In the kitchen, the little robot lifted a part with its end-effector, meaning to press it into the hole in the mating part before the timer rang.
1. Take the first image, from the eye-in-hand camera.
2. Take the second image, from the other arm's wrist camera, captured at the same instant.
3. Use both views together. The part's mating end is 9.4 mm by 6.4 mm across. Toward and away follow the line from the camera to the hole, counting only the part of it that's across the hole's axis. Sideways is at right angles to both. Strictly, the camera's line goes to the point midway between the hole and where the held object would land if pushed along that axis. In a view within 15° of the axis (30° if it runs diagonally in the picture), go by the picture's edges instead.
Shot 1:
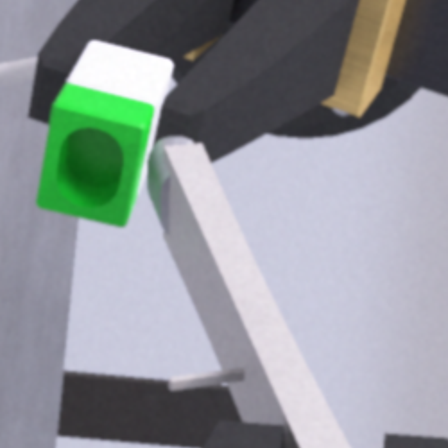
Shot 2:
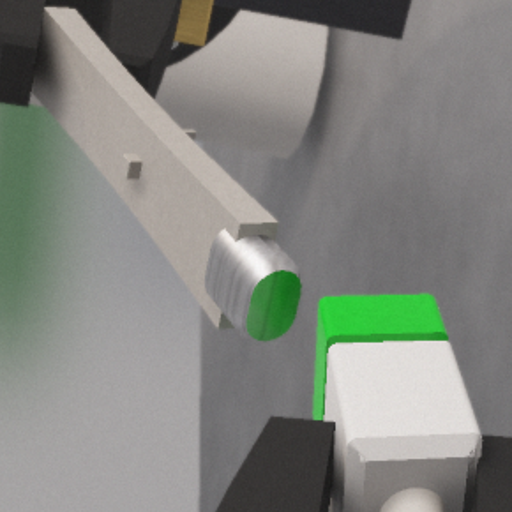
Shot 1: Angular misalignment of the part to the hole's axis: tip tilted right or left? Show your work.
Tip at [171, 166]
50 mm back along its center line: [285, 420]
If it were straight, that would be at [91, 397]
The difference has a component of 190.0 px right
At about 11.11 px/mm, that's 190.0 / 11.11 = 17.1 mm
Its rear end leans asin(17.1 / 50) = 20° that way, so its tip points left
=> Left
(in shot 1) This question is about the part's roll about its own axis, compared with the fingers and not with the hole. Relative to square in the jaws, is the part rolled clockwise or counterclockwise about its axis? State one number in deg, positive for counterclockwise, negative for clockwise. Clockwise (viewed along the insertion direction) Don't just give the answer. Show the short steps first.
Across its tip, its midline runs from [148, 168] to [193, 164]
Square in the fingers, that would run from [148, 168] to [193, 164]
So it's rolled about 0°
=> 0
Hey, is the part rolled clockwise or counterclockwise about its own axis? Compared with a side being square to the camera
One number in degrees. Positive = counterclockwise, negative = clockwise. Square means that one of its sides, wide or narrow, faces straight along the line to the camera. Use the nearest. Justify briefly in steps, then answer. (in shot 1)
Across its tip, its midline runs from [148, 168] to [193, 164]
Square to the camera, that would run from [150, 175] to [192, 157]
So it's rolled about 22° clockwise
=> -22
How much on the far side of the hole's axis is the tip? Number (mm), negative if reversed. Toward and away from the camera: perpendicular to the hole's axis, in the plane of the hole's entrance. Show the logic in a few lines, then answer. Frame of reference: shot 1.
Shot 1: tip at [171, 166], hole at [89, 168]
Shot 2: tip at [273, 306], hole at [372, 355]
Let g be the gap along the axis, d the offset away from shot 1's camera, and s the offset to the right in shot 1
s ≈ 8.8 mm
In shot 1 it looks -4.2 mm out along the axis: 0.45 g + 0.89 d - 0.05 s = -4.2
In shot 2 it looks 7.1 mm out along the axis: 0.57 g - 0.82 d + 0.08 s = 7.1
Solving: g = 3.0 mm, d = -5.7 mm
=> -5.7
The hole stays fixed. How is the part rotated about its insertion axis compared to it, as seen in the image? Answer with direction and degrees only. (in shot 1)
counterclockwise 11 degrees
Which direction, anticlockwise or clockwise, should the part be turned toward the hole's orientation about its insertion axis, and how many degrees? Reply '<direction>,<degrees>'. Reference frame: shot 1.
clockwise,11
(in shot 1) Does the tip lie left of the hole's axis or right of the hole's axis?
Right
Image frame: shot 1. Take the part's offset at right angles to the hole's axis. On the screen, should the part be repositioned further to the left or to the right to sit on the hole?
It should be repositioned further to the left.
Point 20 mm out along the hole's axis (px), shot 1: [54, 243]
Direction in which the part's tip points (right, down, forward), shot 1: [-0.33, -0.51, 0.79]
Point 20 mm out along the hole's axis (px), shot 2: [347, 255]
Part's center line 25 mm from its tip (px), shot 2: [178, 196]
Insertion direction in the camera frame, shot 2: [0.18, 0.47, -0.86]
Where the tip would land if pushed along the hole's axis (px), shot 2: [276, 322]
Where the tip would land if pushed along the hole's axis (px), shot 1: [174, 156]
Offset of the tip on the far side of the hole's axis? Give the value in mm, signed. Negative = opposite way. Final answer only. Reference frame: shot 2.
-6.1
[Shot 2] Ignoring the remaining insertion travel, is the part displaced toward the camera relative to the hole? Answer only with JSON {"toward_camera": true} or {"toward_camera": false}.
{"toward_camera": true}
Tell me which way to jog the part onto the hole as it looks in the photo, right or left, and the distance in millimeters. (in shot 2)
Right, 8.5 millimeters
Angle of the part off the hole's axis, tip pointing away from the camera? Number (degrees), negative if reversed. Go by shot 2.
5
